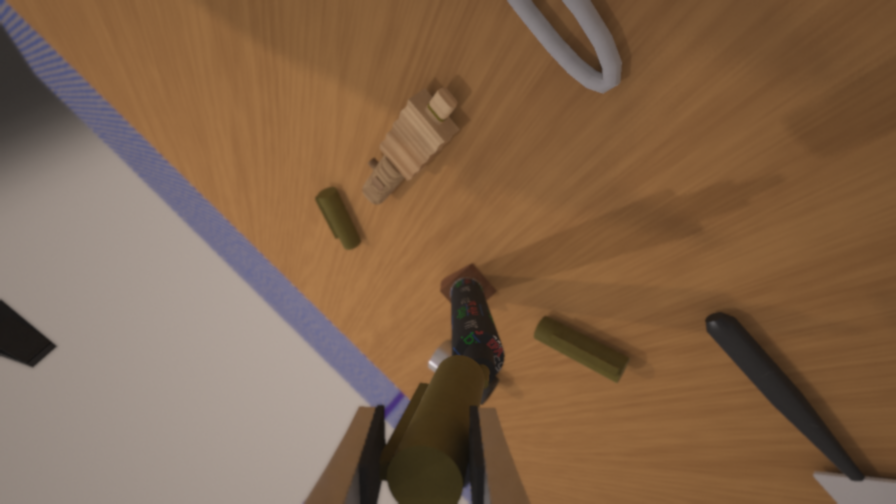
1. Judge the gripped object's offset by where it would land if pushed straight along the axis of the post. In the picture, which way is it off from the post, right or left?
left
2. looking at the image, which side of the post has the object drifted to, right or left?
left
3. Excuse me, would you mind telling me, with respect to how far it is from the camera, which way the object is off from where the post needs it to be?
Too near the camera
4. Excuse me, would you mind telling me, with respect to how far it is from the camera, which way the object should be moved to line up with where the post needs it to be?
Farther from the camera
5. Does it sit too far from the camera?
No.
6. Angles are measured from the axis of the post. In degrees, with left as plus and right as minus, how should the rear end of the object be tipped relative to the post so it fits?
-9.3°
